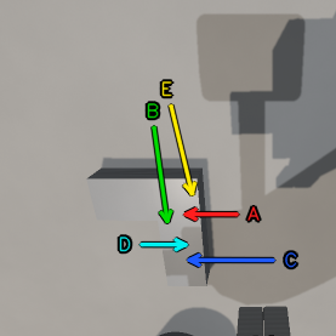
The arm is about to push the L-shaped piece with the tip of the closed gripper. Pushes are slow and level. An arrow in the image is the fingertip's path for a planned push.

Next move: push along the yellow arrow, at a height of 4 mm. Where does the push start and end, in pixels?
From (171, 105) to (192, 193)

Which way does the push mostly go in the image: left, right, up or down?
down

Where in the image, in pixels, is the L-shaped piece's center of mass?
(166, 218)

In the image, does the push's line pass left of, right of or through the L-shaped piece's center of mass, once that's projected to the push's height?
Right of it

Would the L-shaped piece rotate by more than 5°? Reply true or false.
true
